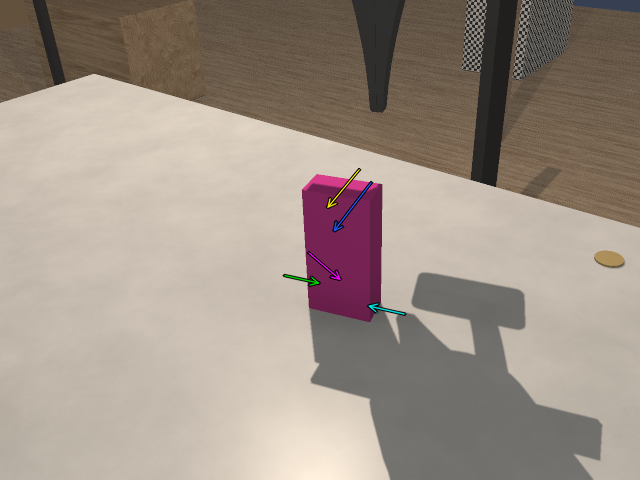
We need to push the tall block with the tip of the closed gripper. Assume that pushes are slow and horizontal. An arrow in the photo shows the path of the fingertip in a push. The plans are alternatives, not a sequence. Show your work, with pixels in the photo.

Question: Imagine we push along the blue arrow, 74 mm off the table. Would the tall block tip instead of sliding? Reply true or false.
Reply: Center of mass: (343, 249)
Path: (371, 182) to (334, 230)
The push is 74 mm up, and the edge of the base is 13 mm past the center of mass.
Tipping takes table friction over about 0.2, and most tables have more.
Answer: true

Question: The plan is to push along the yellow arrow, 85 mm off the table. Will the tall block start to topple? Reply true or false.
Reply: Center of mass: (343, 249)
Path: (359, 169) to (328, 207)
The push is 85 mm up, and the edge of the base is 14 mm past the center of mass.
Tipping takes table friction over about 0.2, and most tables have more.
Answer: true
